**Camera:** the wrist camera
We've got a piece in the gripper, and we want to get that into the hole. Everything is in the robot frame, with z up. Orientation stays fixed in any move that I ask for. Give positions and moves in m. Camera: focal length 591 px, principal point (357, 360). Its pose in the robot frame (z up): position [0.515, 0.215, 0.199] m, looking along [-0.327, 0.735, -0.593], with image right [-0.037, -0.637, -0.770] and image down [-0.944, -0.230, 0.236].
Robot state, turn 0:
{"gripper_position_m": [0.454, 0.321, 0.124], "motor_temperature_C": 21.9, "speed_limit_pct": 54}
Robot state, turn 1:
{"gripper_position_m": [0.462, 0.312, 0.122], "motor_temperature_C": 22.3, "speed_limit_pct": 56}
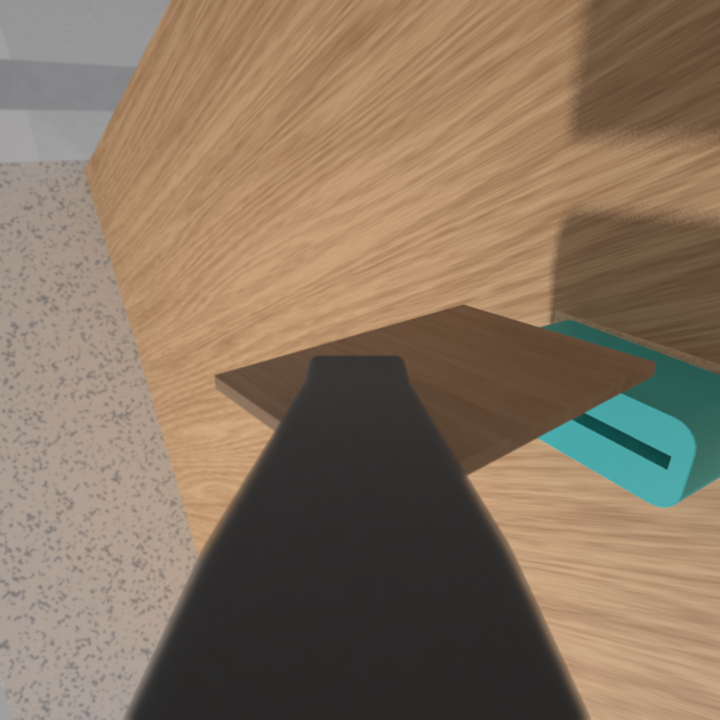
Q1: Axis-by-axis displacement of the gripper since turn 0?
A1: [0.008, -0.009, -0.002]
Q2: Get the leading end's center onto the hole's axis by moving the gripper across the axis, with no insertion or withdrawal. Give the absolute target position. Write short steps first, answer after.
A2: Now at [0.462, 0.312, 0.122]
Move by [-0.026, -0.003, 0.001]
x: 0.462 - 0.026 = 0.436
y: 0.312 - 0.003 = 0.309
z: 0.122 + 0.001 = 0.123
So: [0.436, 0.309, 0.123]
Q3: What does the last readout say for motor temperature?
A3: 22.3 C
